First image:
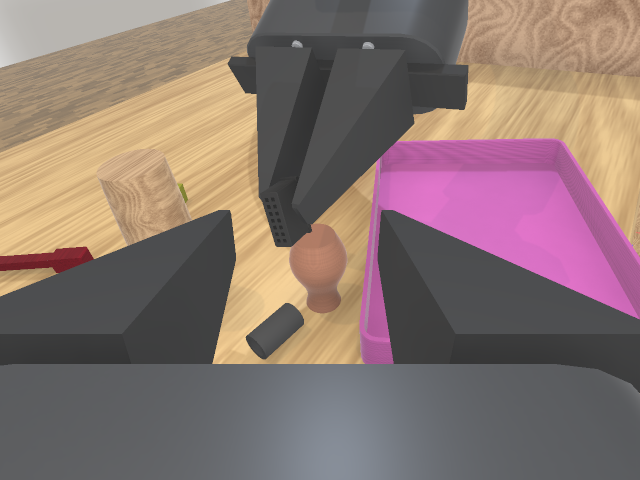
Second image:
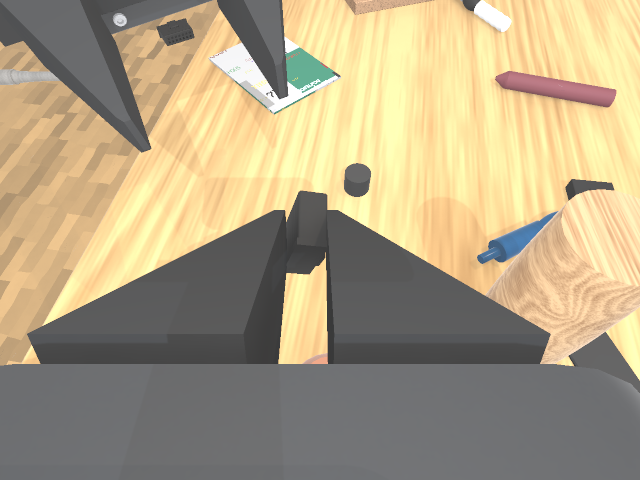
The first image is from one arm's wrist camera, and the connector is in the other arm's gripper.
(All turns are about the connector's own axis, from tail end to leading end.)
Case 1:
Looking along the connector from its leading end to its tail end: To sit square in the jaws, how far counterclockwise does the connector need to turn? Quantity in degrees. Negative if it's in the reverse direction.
-14
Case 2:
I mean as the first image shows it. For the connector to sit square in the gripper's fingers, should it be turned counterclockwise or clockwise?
Clockwise
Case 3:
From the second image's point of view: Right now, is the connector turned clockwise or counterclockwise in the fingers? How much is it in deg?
14° clockwise
